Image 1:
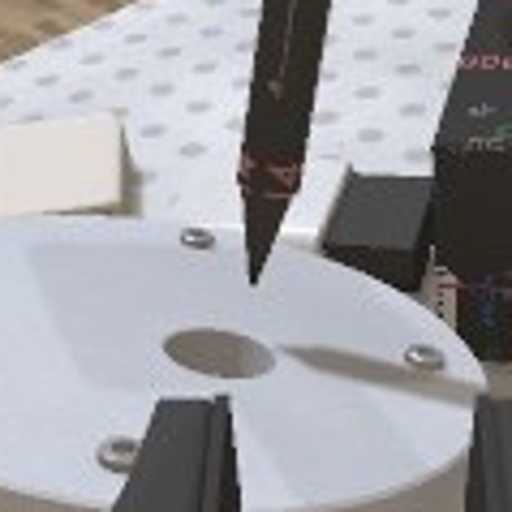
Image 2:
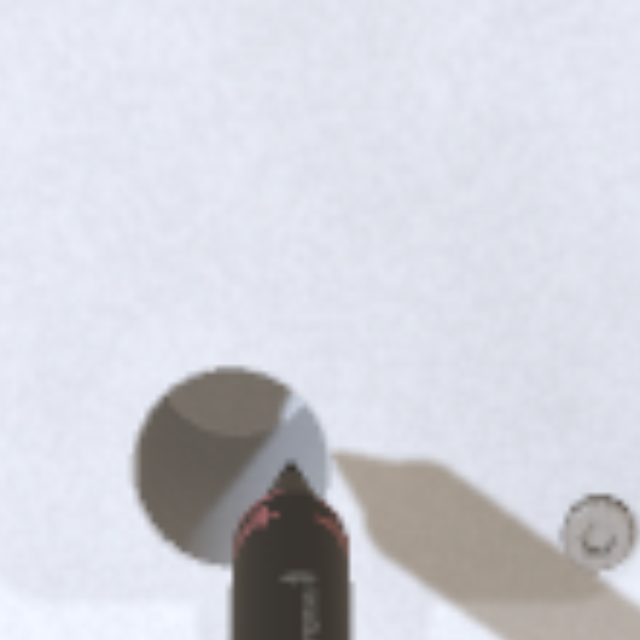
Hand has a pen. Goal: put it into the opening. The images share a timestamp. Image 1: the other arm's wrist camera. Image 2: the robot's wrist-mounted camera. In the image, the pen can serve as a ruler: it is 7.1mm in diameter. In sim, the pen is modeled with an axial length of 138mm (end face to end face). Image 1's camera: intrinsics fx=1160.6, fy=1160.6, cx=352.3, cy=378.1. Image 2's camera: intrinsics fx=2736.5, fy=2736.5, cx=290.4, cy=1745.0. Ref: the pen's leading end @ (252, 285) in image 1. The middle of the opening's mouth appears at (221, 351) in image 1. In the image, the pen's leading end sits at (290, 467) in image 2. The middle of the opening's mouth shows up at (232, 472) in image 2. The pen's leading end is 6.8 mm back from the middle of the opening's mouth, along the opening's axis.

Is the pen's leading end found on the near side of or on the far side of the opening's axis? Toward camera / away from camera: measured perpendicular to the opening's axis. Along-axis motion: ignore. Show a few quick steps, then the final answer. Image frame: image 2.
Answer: Image 2: leading end at (290, 467), opening at (232, 472)
Image 1: leading end at (252, 285), opening at (221, 351)
Let g be the gap along the axis, d the offset away from image 2's camera, and s the offset to the right in image 2
s ≈ 3.8 mm
In image 2 it looks -0.5 mm out along the axis: 0.38 g + 0.92 d - 0.02 s = -0.5
In image 1 it looks 8.0 mm out along the axis: 0.91 g - 0.4 d + 0.14 s = 8.0
Solving: g = 6.8 mm, d = -3.3 mm
Final answer: near side

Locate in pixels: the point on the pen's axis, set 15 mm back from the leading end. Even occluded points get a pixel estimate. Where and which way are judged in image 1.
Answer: (272, 159)

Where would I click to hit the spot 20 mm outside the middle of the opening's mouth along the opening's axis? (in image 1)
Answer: (245, 183)

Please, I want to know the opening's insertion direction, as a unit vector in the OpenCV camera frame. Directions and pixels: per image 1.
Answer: [-0.18, 0.89, 0.43]

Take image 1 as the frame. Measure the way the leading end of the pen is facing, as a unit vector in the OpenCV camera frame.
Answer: [-0.18, 0.89, 0.43]

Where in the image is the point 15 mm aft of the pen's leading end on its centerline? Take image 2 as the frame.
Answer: (290, 572)

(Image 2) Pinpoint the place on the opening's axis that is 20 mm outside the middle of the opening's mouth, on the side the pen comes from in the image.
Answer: (227, 610)

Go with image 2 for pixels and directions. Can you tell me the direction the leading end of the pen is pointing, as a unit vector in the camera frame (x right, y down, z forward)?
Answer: [0.00, -0.74, 0.68]

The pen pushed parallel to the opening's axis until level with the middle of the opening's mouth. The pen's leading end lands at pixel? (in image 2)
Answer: (290, 423)

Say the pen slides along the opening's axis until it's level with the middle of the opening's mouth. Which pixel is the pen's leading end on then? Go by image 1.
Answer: (244, 339)

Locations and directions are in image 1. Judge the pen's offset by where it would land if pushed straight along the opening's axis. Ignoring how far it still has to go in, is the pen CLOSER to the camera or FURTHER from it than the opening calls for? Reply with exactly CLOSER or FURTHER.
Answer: FURTHER

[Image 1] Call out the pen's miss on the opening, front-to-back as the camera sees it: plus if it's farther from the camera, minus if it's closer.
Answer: +4.4 mm
